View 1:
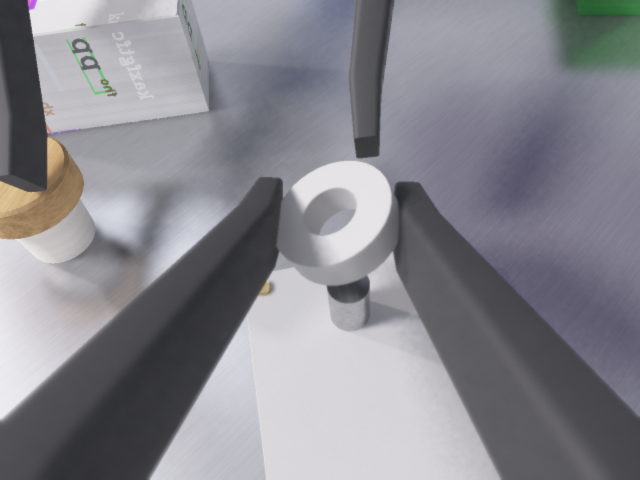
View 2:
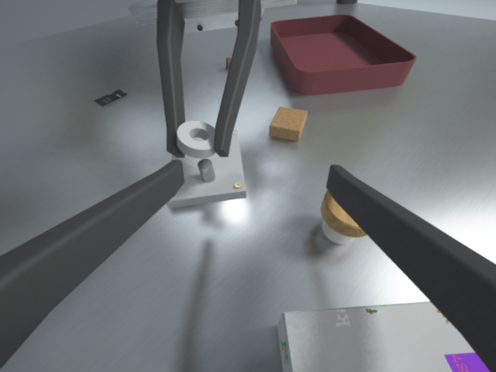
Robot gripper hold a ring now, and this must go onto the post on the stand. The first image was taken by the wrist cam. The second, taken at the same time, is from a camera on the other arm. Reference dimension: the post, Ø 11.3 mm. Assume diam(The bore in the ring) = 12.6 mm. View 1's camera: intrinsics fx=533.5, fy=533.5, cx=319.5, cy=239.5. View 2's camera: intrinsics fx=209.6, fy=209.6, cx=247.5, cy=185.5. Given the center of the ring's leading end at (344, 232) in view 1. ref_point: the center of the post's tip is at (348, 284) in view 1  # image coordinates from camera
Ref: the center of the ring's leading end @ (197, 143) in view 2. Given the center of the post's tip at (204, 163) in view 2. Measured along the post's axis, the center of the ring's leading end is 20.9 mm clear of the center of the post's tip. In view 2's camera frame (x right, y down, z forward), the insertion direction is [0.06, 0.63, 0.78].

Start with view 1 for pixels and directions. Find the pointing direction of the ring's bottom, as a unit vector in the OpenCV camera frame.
[0.41, 0.53, 0.74]
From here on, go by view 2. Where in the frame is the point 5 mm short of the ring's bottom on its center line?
(198, 138)
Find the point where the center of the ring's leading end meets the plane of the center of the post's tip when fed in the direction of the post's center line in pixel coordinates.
(204, 165)
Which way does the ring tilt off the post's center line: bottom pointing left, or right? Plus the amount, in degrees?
left, 18°
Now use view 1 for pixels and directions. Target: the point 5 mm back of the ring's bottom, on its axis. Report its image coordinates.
(335, 219)
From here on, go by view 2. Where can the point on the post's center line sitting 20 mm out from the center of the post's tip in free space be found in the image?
(198, 143)
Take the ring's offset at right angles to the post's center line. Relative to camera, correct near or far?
Far
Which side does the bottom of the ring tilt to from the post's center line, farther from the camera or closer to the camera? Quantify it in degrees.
farther, 9°
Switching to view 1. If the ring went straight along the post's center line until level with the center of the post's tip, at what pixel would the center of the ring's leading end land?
(347, 279)
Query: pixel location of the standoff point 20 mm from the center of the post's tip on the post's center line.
(345, 239)
